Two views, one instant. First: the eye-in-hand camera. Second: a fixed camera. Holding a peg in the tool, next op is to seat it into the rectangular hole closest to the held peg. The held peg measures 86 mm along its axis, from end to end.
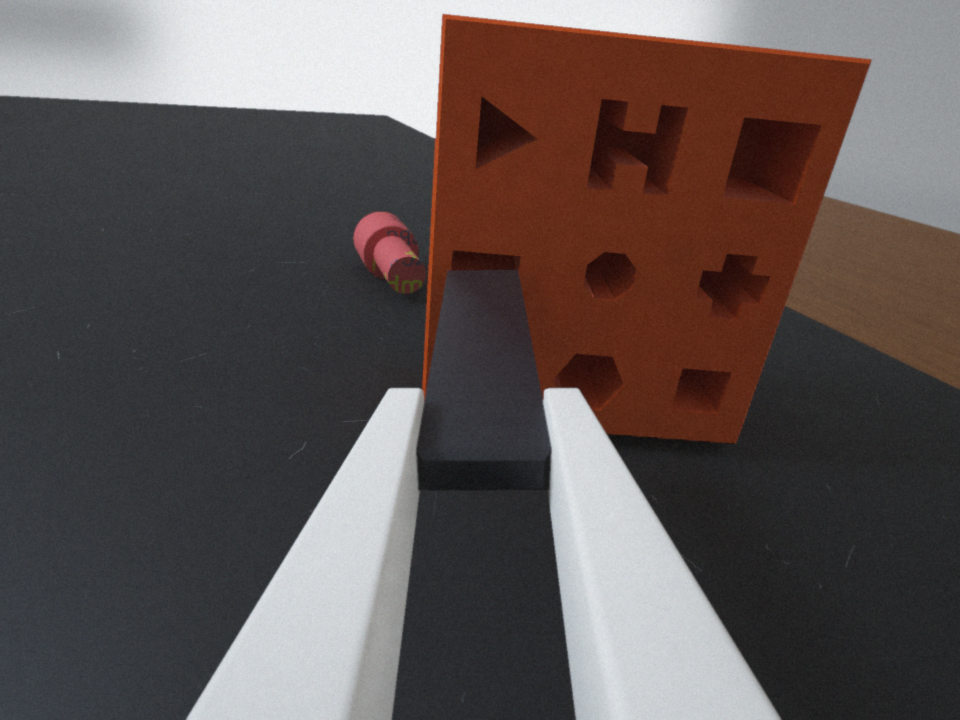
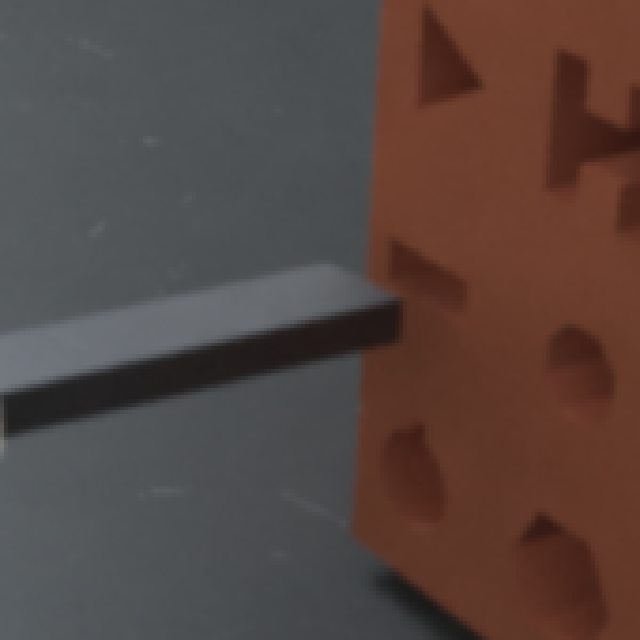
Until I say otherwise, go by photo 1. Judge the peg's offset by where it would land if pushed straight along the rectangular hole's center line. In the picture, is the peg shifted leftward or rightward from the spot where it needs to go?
It's shifted leftward.
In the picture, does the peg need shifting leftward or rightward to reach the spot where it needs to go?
It needs shifting rightward.
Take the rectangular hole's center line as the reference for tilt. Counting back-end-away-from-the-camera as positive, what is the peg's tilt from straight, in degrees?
-2 degrees
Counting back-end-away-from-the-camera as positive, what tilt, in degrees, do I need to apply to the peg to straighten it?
2 degrees
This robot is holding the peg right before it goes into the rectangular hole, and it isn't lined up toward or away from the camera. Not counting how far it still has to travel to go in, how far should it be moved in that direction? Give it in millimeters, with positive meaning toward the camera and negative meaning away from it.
+1 mm
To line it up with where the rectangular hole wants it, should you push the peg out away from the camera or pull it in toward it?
Pull in
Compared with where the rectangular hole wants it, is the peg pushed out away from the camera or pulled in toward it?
Pushed out
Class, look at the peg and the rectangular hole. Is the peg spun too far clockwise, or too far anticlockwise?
anticlockwise
